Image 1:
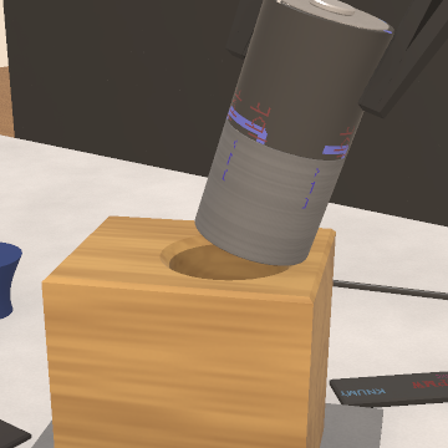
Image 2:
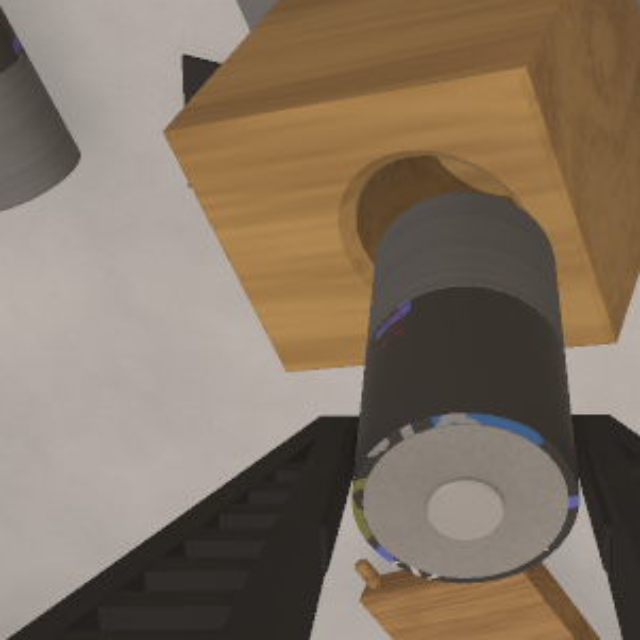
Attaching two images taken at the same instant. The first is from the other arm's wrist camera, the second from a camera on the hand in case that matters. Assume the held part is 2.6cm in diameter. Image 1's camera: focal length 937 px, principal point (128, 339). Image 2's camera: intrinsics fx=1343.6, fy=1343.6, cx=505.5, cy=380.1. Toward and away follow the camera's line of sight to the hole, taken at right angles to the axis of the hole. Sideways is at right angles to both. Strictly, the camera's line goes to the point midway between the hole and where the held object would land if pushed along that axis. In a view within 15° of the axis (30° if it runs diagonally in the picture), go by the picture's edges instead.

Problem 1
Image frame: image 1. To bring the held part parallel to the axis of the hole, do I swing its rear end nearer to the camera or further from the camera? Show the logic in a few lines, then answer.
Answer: If it were straight, the held part would be seen about 71° from end-on
It's seen about 68° from end-on
Its rear end leans 71 - 68 = 3° nearer to the camera, so its tip points further from the camera
Answer: further
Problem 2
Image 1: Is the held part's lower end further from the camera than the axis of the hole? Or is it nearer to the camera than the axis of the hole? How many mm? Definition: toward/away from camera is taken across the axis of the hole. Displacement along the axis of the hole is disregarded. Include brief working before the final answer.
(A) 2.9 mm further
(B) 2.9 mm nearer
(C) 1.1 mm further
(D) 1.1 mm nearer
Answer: Image 1: tip at (250, 238), hole at (229, 255)
Image 2: tip at (465, 270), hole at (438, 243)
Let g be the gap along the axis, d the offset away from image 1's camera, and s the offset to the right in image 1
s ≈ 4.8 mm
In image 1 it looks 3.8 mm out along the axis: 0.94 g + 0.34 d = 3.8
In image 2 it looks 5.2 mm across the axis (right is positive): -0.79 d + 0.61 s = 5.2
Solving: g = 5.1 mm, d = -2.9 mm
Answer: B
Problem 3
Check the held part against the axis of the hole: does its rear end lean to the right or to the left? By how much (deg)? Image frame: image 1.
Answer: right, 17°
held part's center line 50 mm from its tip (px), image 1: (330, 9)
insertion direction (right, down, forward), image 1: [0.03, 0.91, 0.42]
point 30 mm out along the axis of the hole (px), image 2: (370, 372)
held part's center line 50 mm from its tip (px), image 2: (465, 504)
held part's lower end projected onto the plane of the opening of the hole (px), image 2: (474, 250)
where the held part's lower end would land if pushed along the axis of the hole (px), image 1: (250, 259)
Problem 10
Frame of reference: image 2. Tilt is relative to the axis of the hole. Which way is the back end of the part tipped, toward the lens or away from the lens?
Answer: Toward the lens
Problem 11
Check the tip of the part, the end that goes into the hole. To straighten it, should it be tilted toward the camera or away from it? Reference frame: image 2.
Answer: Toward the camera
